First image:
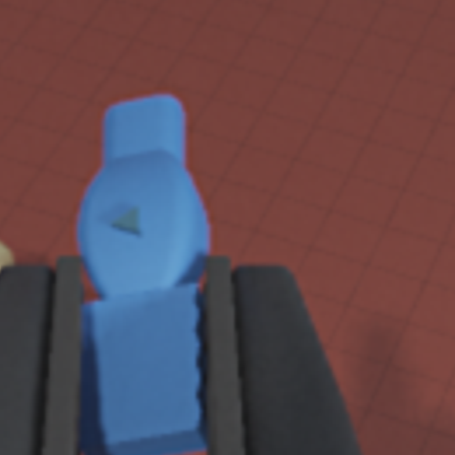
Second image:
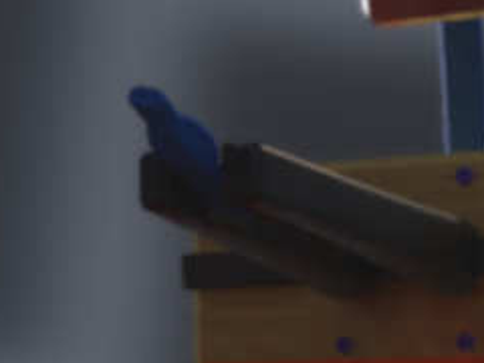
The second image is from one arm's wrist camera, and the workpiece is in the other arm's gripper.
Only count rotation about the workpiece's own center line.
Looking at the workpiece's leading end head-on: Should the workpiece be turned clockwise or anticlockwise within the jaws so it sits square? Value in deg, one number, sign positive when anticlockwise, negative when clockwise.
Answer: 17.2
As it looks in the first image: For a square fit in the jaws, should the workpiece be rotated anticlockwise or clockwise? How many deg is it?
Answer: clockwise, 17.2°
